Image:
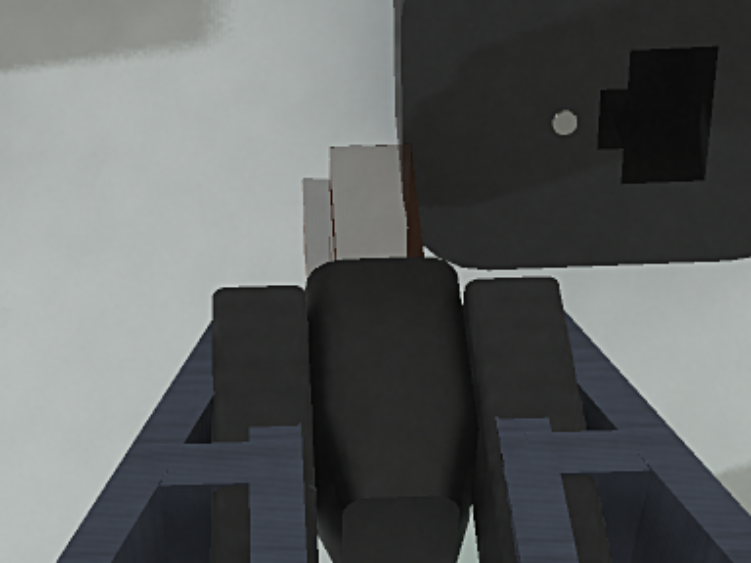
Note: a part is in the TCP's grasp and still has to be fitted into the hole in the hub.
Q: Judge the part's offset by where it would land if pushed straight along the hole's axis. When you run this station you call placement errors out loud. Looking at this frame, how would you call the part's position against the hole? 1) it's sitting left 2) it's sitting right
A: 1
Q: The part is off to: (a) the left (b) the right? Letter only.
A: a
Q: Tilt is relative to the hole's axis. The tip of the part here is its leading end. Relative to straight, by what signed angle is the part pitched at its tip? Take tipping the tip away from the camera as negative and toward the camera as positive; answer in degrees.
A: +14°
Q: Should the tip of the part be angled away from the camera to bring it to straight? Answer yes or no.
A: yes
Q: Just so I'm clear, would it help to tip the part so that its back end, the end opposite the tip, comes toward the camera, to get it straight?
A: Yes
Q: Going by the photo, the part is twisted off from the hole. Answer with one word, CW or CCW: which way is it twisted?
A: CW
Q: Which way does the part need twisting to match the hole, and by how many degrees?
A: Counterclockwise, 2°
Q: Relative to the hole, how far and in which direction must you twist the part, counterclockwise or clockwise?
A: Twist it 2° counterclockwise.
